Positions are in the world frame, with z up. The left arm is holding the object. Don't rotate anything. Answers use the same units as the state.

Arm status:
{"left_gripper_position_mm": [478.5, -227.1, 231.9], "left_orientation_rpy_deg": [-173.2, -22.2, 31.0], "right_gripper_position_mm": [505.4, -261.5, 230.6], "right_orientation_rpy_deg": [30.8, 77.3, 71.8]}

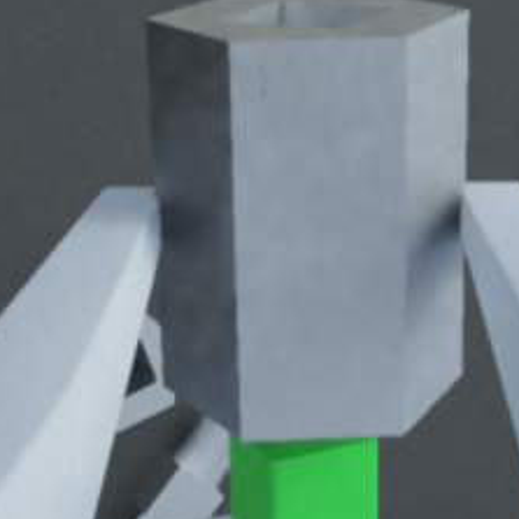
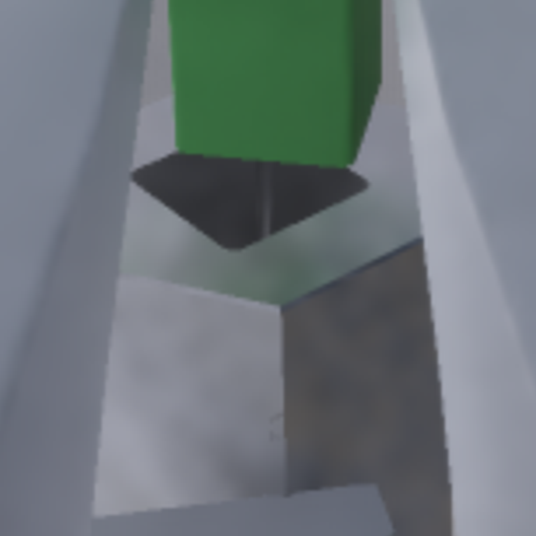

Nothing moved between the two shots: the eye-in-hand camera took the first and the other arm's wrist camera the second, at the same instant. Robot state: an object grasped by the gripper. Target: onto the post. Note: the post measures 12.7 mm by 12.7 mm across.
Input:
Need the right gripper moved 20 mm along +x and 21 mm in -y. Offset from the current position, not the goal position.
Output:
[20.0, -21.0, 0.0]
